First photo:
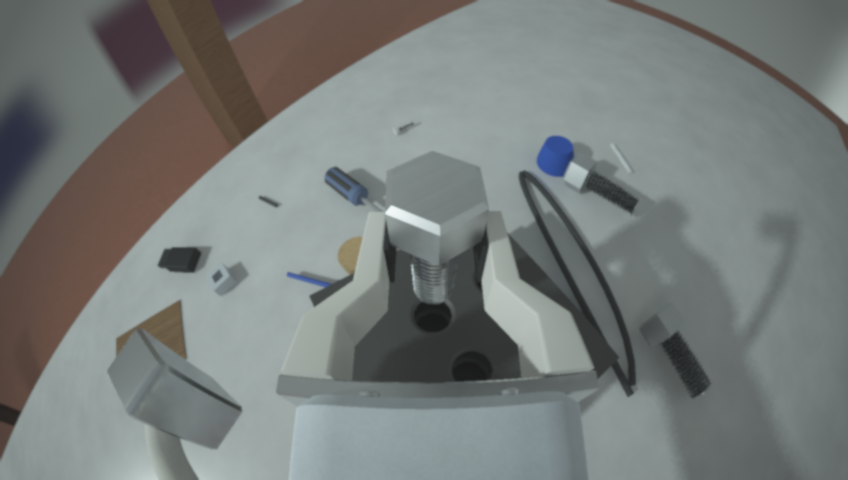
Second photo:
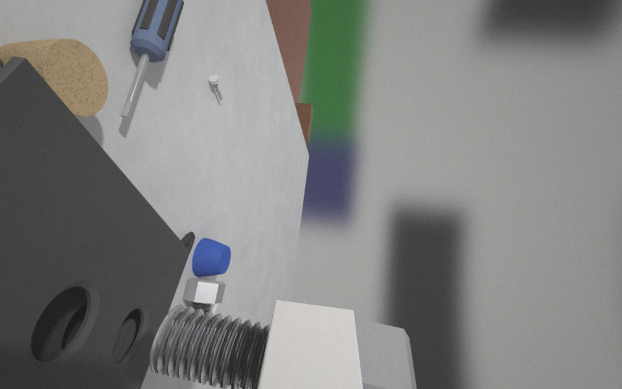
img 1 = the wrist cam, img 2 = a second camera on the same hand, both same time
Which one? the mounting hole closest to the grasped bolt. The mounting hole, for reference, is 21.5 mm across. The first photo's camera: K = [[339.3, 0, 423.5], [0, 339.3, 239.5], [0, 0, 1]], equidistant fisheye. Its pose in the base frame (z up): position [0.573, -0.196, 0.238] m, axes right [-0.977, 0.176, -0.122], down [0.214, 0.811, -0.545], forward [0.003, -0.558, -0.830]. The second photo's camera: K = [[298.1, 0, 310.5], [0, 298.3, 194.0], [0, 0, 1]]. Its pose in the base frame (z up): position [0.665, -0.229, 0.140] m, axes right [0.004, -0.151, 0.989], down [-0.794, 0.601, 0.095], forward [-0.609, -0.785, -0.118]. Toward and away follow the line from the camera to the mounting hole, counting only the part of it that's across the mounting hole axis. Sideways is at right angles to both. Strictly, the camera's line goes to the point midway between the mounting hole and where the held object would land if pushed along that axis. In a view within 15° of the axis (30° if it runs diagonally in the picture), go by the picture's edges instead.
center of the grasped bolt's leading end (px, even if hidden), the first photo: (433, 286)
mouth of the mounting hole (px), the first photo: (432, 314)
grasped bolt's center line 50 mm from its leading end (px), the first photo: (434, 225)
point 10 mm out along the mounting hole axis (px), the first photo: (433, 306)
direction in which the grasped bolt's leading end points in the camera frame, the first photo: [0.01, 0.55, 0.83]
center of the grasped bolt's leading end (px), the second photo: (167, 336)
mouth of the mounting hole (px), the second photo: (69, 323)
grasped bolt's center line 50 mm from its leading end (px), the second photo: (326, 373)
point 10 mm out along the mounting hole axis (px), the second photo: (101, 328)
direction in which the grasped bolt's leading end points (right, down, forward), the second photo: [-0.98, -0.19, 0.06]
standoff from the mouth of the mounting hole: 30.3 mm
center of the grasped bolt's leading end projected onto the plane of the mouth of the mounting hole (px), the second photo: (71, 321)
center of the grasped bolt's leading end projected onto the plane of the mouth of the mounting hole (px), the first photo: (433, 312)

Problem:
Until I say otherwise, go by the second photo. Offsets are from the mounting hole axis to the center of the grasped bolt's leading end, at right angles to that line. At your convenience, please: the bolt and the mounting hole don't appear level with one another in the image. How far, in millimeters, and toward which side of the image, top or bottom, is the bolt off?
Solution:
Toward the top, 0.7 mm

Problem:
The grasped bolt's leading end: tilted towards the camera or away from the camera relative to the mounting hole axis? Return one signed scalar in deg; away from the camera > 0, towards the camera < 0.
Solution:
2

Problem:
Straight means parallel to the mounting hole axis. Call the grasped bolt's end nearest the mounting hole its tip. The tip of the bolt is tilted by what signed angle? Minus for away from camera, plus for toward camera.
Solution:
-2°
